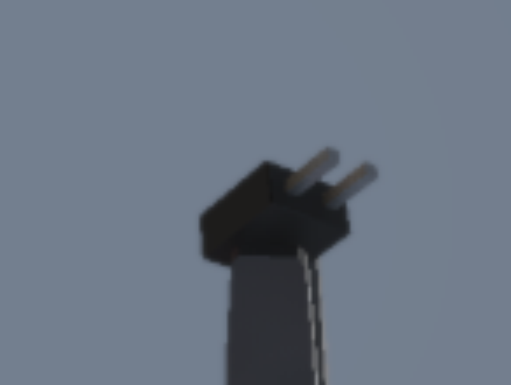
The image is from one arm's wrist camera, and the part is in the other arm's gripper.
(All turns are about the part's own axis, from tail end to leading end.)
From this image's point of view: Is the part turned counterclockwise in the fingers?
Yes
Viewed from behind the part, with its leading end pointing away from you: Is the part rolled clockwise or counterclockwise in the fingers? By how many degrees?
13° clockwise
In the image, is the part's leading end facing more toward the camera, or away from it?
Toward
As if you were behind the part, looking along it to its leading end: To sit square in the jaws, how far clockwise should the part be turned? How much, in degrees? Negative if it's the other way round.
-13
